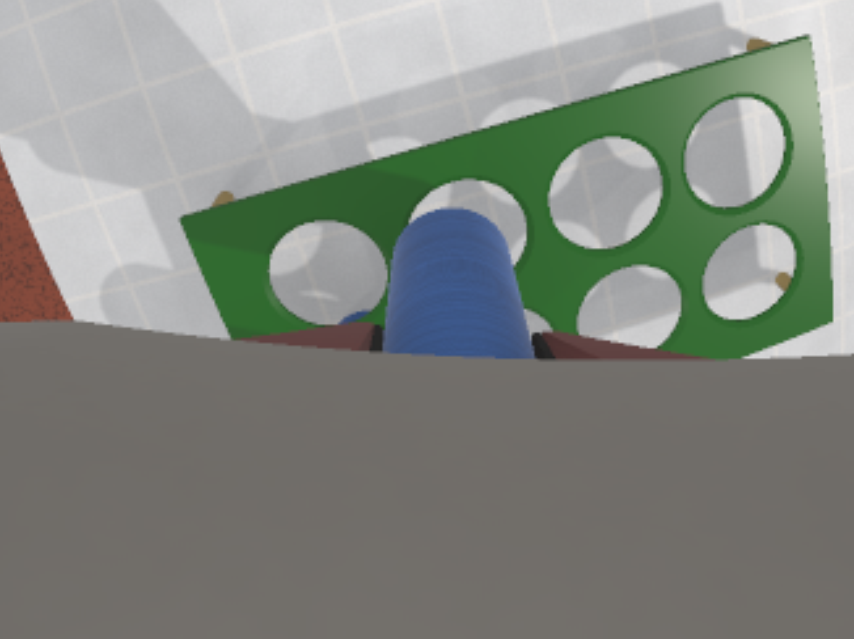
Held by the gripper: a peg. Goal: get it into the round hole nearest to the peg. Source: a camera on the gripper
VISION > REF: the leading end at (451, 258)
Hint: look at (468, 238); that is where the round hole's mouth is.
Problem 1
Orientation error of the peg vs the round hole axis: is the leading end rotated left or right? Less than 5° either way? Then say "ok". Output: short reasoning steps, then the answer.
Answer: Leading end at (451, 258)
30 mm back along its center line: (455, 323)
If it were straight, that would be at (463, 324)
The difference has a component of 8.0 px left
At about 5.19 px/mm, that's 8.0 / 5.19 = 1.5 mm
Its rear end leans asin(1.5 / 30) = 3° that way, so its leading end points right
=> ok

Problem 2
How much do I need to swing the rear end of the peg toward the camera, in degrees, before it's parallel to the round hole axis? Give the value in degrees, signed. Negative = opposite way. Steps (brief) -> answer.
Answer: Leading end at (451, 258)
30 mm back along its center line: (455, 323)
If it were straight, that would be at (463, 324)
The difference has a component of 2.2 px toward the camera
At about 4.42 px/mm, that's 2.2 / 4.42 = 0.5 mm
Its rear end leans asin(0.5 / 30) = 1° that way, so its leading end points away from the camera
=> -1

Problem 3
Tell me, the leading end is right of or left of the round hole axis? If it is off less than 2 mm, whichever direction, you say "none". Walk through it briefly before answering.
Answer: Leading end at (451, 258), round hole at (468, 238)
Gap along the axis ≈ 11.9 mm
Pushed straight in, it lands at (447, 238)
Its miss has a component of 20.3 px left
Scale that way ≈ 4.08 px/mm
Offset = 20.3 / 4.08 = 5.0 mm
=> left

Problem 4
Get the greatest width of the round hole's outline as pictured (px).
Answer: 122 px

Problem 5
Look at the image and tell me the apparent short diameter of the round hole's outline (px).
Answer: 110 px

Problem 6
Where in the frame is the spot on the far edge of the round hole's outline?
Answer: (479, 291)

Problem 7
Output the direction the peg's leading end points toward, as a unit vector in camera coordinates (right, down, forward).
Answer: [0.00, -0.27, 0.96]

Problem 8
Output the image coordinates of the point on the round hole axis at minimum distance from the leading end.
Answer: (473, 259)
